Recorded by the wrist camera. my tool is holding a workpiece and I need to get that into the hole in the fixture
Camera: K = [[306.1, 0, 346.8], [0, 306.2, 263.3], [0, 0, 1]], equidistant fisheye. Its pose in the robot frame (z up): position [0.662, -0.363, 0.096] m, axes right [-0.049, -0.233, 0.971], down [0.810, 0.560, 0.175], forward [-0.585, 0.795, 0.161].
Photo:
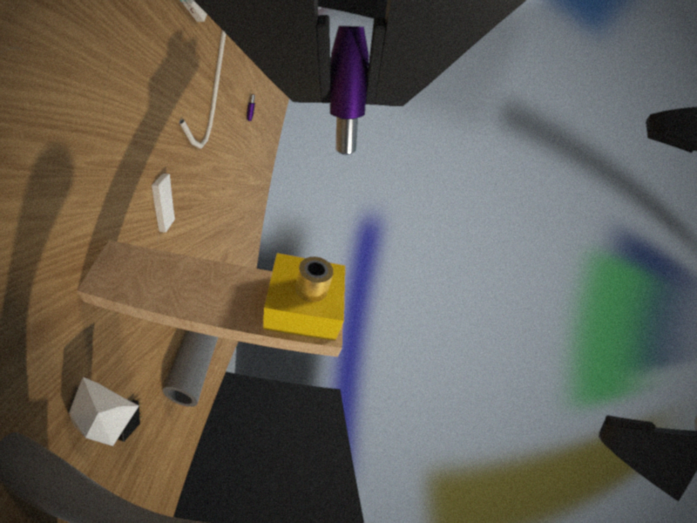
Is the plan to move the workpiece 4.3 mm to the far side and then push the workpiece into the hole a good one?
No. That move goes the wrong way. Swing the workpiece's rear end 12 degrees right, pivoting on its tip. Shift the workpiece 4.3 mm to the near side. Then guide it straight in.
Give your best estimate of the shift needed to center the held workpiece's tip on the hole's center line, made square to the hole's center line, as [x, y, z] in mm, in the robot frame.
[4.3, -0.6, -0.1]
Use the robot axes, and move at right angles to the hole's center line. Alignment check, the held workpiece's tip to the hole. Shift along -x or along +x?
+x
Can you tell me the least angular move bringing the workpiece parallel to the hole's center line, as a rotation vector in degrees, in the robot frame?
[-11, 2, 1]
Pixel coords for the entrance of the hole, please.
(316, 269)
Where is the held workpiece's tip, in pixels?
(345, 151)
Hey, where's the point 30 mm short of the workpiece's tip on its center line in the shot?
(350, 39)
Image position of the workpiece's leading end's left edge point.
(338, 151)
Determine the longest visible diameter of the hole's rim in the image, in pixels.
18 px
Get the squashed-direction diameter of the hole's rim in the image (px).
13 px
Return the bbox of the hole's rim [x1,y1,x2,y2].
[307, 262, 325, 276]
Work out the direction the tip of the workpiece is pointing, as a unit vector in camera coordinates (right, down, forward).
[-0.04, 0.70, 0.71]
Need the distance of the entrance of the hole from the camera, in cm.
10.5 cm
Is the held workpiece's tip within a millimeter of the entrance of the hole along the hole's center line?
no
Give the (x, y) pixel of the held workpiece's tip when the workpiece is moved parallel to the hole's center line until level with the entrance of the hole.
(317, 260)
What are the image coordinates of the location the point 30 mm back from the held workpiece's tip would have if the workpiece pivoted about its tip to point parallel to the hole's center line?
(377, 43)
